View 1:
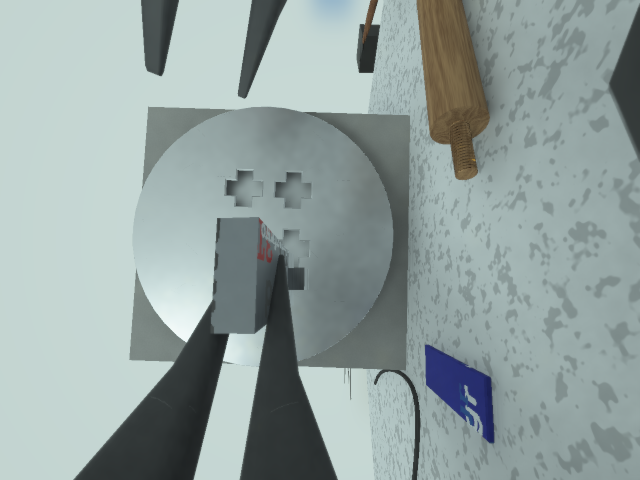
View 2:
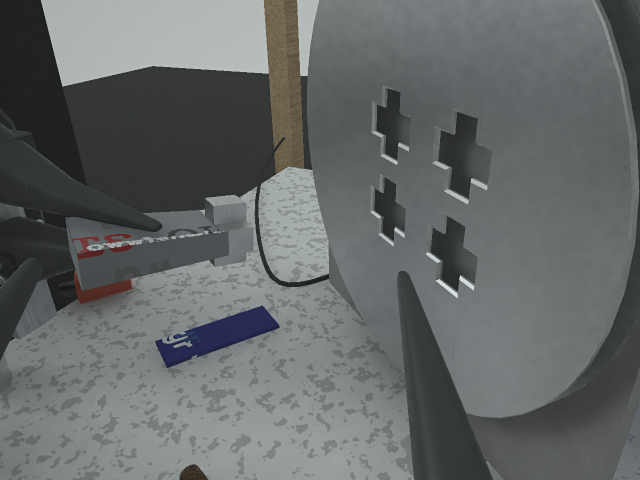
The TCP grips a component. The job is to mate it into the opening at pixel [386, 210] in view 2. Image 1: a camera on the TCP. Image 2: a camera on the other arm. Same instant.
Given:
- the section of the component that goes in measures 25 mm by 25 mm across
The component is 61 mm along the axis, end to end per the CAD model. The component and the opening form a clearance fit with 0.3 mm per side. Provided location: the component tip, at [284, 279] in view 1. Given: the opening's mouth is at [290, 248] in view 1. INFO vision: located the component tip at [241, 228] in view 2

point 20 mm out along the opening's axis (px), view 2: [342, 220]
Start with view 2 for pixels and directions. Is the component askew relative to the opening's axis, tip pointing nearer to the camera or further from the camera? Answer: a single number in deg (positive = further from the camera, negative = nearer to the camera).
8
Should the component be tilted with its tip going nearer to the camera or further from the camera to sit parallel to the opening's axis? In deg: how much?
nearer, 8°
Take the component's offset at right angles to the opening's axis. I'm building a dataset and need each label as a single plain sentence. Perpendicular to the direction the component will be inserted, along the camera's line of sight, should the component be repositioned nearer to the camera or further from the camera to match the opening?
It should be repositioned nearer to the camera.
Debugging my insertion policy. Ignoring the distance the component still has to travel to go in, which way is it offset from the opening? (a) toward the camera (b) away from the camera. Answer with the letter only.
b
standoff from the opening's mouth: 56.1 mm
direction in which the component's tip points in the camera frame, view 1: [0.12, 0.16, 0.98]
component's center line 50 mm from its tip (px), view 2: [108, 246]
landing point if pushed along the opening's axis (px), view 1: [294, 273]
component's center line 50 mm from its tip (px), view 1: [248, 275]
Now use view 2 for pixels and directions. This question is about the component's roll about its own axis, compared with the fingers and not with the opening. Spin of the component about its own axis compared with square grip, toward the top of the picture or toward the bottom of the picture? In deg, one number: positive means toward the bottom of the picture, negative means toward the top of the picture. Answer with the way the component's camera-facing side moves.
-2
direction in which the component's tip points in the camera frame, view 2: [0.87, -0.14, 0.48]
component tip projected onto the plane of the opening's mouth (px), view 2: [365, 202]
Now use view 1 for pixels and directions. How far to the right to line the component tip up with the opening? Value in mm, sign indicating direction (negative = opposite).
-2.5
